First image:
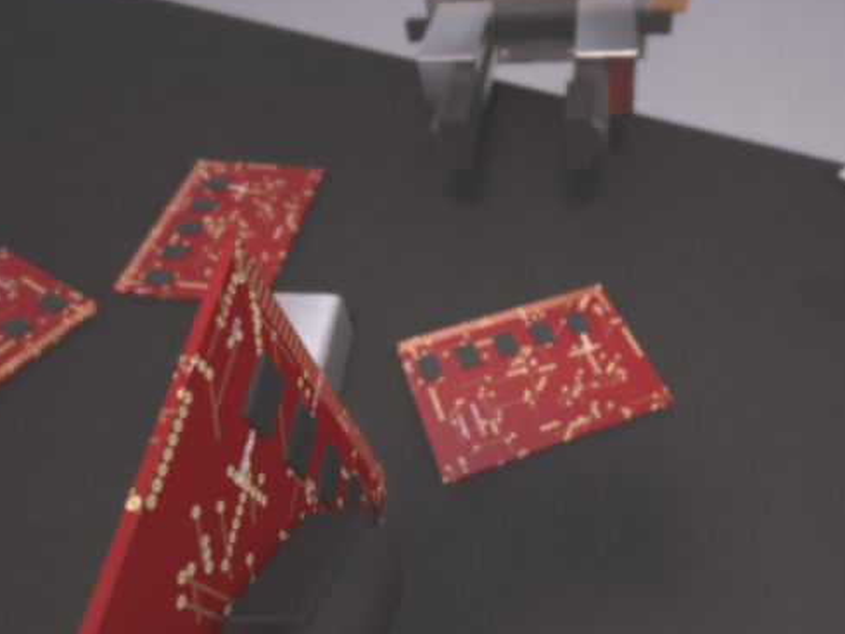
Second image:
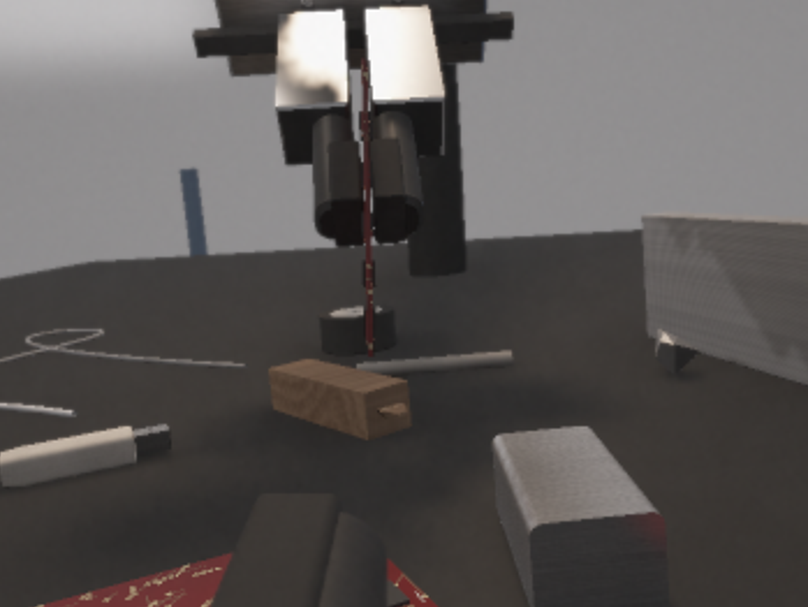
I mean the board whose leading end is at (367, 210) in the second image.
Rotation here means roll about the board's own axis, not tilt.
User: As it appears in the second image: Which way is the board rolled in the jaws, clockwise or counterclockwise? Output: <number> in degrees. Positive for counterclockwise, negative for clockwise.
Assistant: -3

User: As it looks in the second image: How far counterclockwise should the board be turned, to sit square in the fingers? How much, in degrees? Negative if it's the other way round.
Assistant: +3

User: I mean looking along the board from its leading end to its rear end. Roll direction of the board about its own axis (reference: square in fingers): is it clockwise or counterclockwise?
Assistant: Clockwise

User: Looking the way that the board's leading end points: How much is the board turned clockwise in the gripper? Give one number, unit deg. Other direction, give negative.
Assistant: -3
